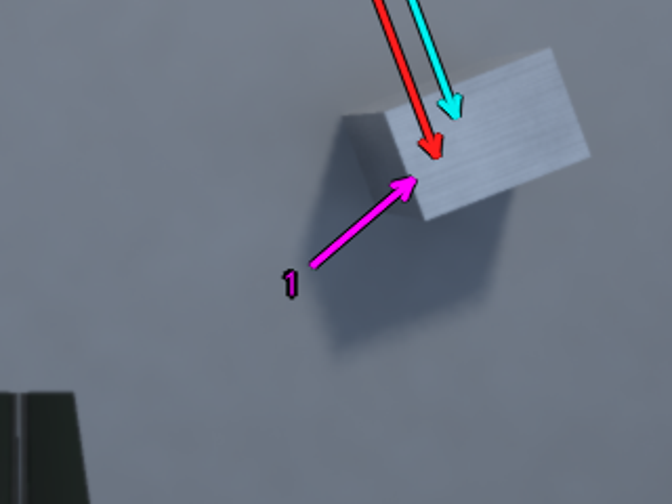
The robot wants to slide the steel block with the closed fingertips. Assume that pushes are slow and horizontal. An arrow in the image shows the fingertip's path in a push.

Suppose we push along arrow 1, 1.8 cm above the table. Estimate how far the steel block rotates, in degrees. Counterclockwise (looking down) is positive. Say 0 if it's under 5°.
0
